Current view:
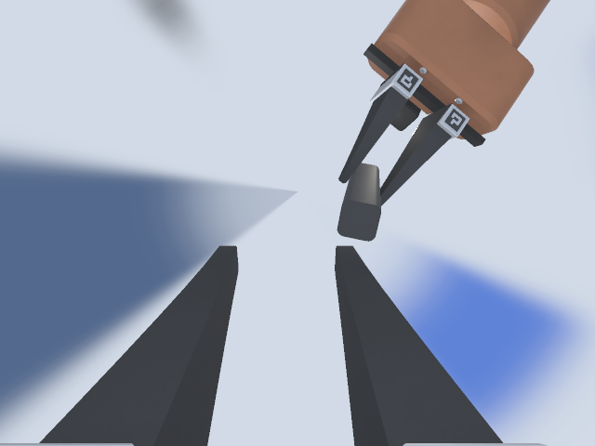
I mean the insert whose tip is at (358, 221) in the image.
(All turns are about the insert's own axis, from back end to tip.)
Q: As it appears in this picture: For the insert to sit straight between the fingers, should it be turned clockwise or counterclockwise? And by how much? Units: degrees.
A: clockwise, 28°
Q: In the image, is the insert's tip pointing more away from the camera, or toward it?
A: toward
